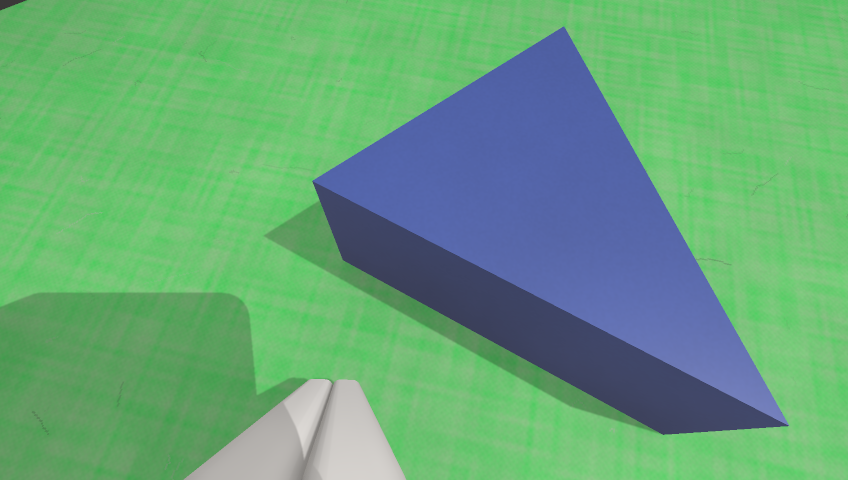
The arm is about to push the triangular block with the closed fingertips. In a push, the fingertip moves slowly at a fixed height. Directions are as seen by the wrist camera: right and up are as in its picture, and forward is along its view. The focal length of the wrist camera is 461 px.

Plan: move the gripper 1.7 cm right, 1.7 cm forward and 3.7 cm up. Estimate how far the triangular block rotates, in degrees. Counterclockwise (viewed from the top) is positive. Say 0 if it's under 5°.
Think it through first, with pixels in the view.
The push goes from [334, 398] to [414, 224].
In the view, it goes mostly up.
The center of mass is at [519, 230]. Projected to the push's height, it's at [511, 247].
The push's line passes left of the center of mass.
Pushing up, left of the center of mass, turns it clockwise.
Answer: -16
